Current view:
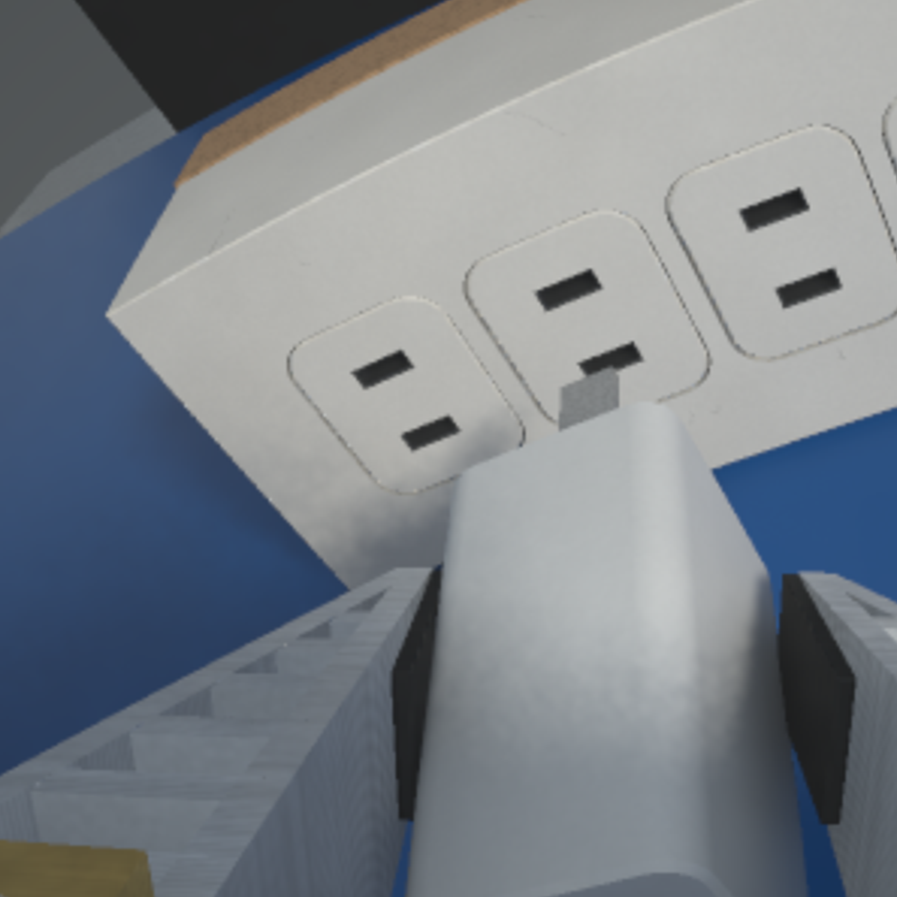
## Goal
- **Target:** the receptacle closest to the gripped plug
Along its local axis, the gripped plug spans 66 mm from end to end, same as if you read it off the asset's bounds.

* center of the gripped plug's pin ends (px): (615, 420)
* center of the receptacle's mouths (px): (590, 326)
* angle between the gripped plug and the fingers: 29°
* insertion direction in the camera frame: [0.03, -0.76, 0.65]
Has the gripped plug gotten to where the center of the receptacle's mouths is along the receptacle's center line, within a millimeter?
no
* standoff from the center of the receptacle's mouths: 27.3 mm
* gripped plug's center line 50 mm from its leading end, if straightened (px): (622, 804)
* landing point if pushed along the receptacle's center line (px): (612, 290)
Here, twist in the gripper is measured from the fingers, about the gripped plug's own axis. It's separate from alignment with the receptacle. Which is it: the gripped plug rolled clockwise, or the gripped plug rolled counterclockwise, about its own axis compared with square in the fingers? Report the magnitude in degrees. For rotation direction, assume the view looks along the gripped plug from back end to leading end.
counterclockwise, 28°
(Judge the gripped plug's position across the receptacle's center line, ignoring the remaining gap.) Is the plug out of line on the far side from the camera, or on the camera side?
On the camera side, 5.7 mm.
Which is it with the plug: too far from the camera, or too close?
Too close to the camera, 5.7 mm.
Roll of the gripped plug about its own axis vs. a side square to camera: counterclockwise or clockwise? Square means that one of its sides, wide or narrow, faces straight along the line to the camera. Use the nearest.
counterclockwise
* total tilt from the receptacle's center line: 0°
